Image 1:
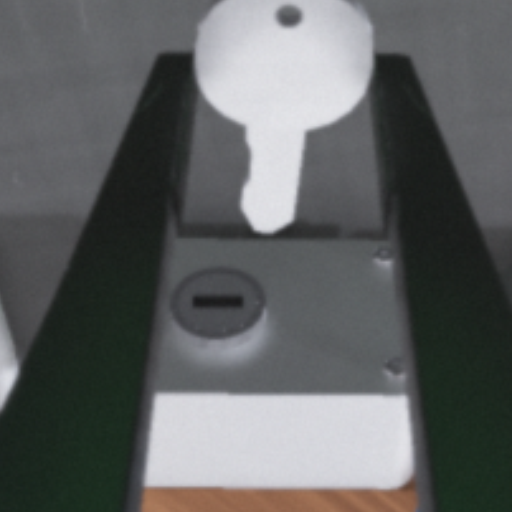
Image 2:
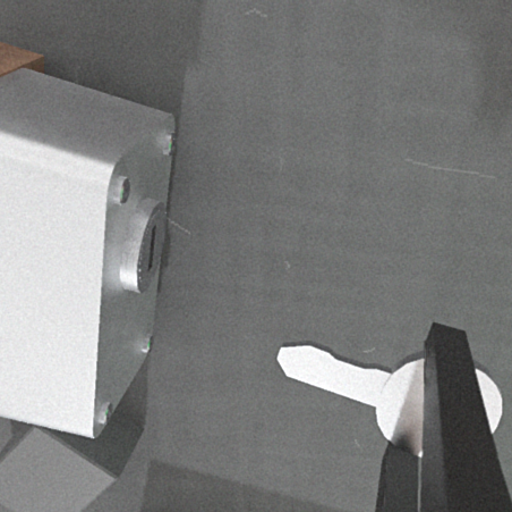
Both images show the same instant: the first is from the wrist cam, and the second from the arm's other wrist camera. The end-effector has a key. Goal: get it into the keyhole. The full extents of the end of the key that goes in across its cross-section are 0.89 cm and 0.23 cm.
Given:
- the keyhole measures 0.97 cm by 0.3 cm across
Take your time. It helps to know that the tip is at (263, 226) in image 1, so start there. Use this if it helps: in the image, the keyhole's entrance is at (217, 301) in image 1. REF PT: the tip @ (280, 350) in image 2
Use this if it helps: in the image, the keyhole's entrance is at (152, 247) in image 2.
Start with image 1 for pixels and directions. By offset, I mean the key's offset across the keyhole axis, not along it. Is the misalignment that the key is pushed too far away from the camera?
No
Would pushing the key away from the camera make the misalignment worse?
No
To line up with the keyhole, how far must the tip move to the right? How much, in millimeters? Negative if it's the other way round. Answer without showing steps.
-9
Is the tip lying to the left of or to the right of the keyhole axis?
Right
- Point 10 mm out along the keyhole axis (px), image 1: (216, 264)
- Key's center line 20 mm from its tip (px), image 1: (274, 133)
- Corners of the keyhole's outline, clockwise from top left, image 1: (193, 295), (243, 295), (242, 307), (192, 307)
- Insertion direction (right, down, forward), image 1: [-0.01, 0.81, 0.58]
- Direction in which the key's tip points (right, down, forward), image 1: [-0.10, 0.80, 0.59]
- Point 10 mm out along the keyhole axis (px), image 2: (202, 262)
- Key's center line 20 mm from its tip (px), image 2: (372, 383)
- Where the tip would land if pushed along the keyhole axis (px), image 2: (131, 311)
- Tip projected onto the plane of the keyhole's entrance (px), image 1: (264, 344)
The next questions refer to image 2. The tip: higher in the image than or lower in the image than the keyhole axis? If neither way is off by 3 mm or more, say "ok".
Lower
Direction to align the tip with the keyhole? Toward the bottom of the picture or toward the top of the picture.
Up
